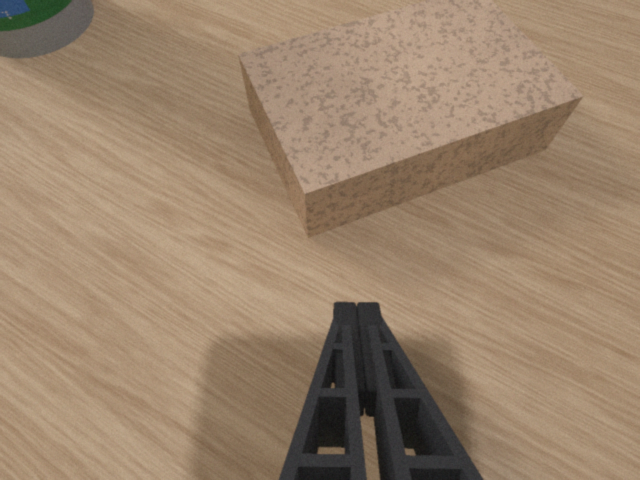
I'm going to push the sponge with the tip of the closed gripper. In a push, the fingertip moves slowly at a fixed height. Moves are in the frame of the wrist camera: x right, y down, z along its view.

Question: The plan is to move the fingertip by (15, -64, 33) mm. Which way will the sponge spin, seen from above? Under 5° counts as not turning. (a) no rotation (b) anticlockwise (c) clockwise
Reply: c

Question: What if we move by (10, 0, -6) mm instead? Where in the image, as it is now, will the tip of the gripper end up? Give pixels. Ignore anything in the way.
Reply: (390, 316)

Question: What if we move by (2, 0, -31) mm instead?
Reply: (372, 333)
